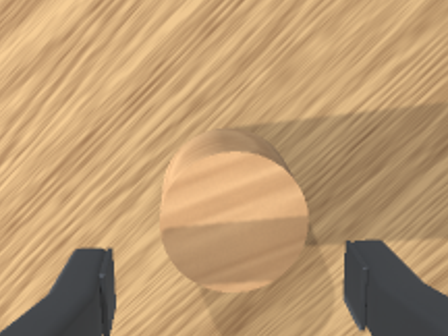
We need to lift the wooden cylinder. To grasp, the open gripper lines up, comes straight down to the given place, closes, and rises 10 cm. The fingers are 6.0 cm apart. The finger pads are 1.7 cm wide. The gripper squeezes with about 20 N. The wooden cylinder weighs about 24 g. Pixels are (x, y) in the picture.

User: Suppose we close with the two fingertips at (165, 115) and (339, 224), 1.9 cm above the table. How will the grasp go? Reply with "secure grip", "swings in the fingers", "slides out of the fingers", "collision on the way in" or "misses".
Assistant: secure grip
